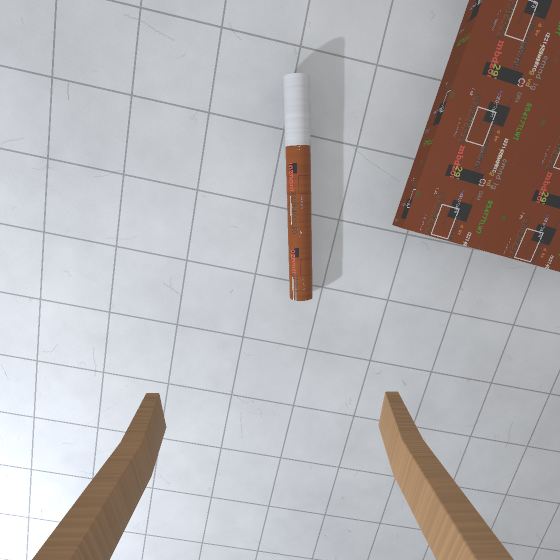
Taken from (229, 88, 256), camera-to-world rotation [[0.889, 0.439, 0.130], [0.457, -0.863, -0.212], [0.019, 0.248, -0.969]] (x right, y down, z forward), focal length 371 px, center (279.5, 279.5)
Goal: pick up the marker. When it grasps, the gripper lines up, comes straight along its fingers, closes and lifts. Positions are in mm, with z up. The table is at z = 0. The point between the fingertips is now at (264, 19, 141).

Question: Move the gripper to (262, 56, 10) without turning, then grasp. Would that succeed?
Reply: Yes

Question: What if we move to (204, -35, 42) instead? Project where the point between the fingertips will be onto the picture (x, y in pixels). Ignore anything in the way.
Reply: (147, 346)

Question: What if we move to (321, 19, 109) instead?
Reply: (385, 419)

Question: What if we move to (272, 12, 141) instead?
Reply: (283, 435)

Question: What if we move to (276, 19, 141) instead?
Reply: (302, 423)

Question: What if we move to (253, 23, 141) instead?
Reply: (248, 388)

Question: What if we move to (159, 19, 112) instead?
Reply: (33, 260)

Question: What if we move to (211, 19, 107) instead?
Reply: (160, 313)

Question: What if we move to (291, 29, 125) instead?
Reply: (345, 395)
